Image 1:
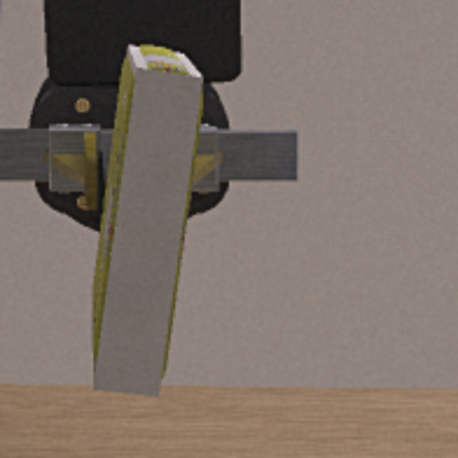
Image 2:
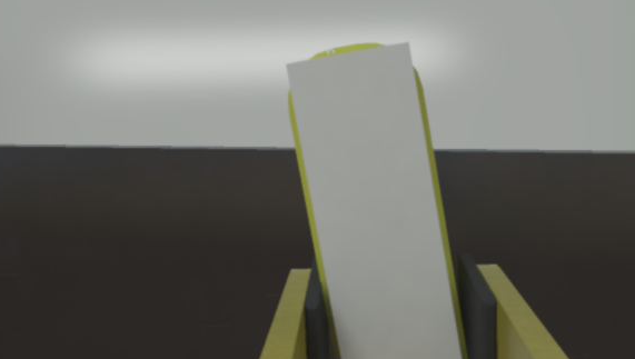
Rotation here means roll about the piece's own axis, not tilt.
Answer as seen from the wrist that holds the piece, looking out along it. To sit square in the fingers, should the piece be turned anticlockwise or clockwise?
clockwise

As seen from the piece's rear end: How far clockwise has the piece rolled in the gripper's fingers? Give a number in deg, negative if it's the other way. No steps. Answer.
-8

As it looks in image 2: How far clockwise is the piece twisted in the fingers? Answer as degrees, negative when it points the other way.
-8
